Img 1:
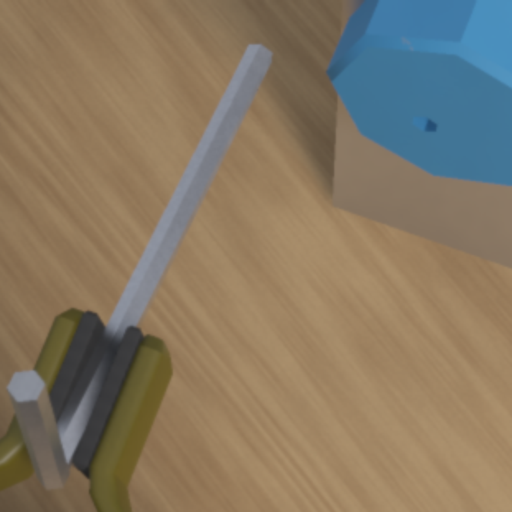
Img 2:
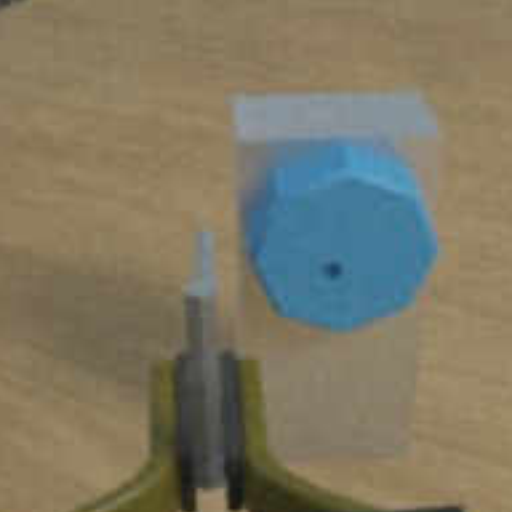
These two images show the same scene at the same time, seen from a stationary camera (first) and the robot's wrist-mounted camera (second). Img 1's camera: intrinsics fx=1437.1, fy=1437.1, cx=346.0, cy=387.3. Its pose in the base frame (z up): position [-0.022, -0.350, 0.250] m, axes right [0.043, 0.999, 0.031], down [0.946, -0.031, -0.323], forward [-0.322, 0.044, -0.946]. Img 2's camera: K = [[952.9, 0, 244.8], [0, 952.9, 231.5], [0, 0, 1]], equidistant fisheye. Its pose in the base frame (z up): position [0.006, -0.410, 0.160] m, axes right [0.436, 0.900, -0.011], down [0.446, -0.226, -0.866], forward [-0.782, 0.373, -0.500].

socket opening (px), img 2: (332, 271)
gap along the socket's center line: 3.6 mm
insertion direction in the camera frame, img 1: [0.35, -0.88, 0.31]
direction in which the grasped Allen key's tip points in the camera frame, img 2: [-0.05, -0.40, 0.92]
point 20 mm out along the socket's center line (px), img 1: (379, 239)
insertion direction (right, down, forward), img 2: [-0.05, -0.50, 0.87]
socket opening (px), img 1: (424, 124)

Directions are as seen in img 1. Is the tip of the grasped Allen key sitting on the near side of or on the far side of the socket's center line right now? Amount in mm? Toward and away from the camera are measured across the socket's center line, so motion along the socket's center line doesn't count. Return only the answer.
near side, 6.4 mm

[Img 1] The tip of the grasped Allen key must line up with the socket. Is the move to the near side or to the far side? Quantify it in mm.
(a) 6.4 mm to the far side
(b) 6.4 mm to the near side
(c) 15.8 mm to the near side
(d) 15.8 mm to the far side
a
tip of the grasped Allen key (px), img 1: (261, 51)
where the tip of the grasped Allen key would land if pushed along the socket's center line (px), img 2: (203, 227)
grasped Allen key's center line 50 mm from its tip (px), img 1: (114, 343)
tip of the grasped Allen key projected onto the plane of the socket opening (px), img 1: (270, 31)

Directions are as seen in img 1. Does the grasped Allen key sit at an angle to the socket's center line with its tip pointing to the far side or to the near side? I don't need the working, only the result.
far side
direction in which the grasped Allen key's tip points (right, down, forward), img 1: [0.35, -0.84, 0.42]
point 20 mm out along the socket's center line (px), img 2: (346, 332)
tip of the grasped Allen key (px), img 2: (204, 236)

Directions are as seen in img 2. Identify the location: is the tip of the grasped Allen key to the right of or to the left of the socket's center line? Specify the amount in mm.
left, 22.7 mm
